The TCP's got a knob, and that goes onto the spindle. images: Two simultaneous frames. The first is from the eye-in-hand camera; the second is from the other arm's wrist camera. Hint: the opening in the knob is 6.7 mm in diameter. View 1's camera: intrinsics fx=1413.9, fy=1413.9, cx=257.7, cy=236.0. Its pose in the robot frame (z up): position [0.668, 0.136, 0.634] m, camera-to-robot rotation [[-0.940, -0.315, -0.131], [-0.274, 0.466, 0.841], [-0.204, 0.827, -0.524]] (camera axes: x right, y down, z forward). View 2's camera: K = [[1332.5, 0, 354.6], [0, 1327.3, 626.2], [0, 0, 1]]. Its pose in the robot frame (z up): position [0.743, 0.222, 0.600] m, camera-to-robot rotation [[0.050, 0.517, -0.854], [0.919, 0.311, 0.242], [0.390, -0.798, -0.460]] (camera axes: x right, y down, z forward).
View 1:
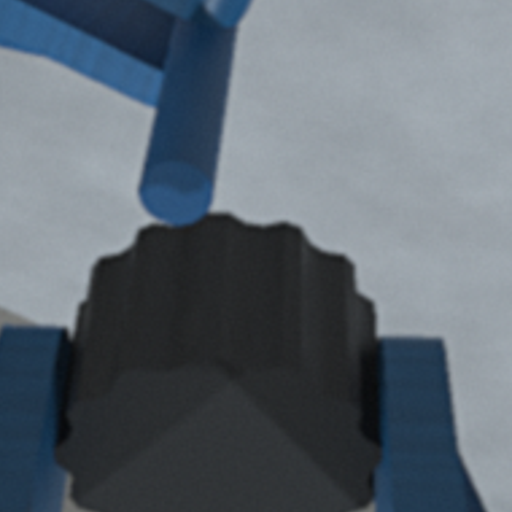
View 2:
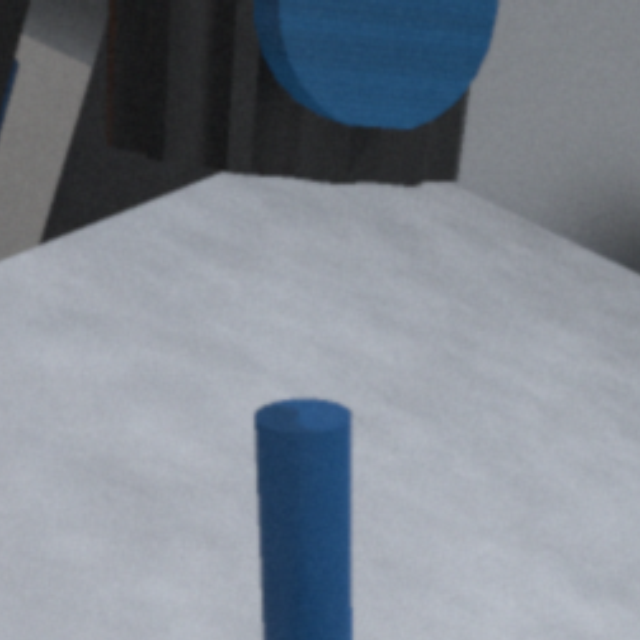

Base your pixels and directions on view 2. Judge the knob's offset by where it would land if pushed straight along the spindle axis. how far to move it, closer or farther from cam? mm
closer, 5.5 mm
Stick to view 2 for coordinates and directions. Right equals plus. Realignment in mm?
0.9 mm
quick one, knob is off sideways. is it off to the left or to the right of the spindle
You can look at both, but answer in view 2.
to the left
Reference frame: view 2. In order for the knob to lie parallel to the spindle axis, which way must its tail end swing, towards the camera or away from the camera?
towards
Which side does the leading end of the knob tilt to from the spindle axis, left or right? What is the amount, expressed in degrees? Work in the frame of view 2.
left, 6.2°
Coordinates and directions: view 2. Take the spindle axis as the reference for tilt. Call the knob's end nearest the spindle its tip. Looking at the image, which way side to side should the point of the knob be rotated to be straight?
Right
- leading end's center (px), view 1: (227, 321)
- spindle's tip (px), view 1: (175, 193)
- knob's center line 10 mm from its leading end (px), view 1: (221, 424)
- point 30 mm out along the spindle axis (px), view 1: (129, 446)
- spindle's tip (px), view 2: (303, 415)
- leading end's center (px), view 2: (283, 156)
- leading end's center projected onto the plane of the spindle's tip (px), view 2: (289, 387)
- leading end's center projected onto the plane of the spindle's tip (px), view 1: (240, 206)
